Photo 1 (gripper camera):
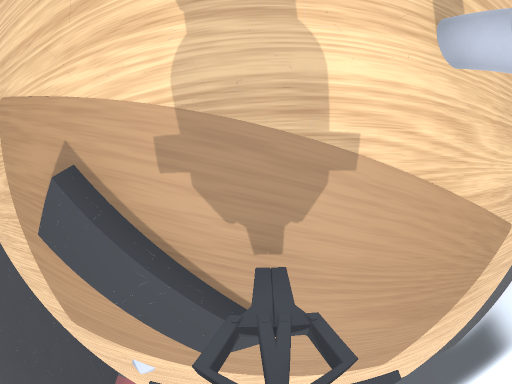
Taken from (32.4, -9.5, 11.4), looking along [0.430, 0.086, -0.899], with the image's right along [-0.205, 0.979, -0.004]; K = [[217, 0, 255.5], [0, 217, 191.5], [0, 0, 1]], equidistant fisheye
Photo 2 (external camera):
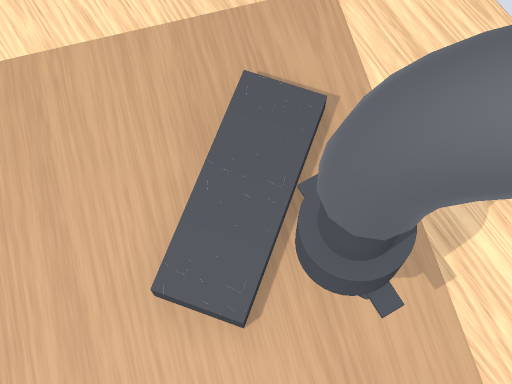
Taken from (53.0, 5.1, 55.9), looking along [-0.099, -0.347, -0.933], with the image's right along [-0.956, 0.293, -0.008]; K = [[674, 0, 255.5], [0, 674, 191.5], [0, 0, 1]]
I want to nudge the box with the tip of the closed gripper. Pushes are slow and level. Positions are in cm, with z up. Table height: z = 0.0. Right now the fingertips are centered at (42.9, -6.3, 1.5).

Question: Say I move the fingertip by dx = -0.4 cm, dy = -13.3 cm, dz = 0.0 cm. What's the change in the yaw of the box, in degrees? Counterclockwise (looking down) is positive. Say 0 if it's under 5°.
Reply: 14
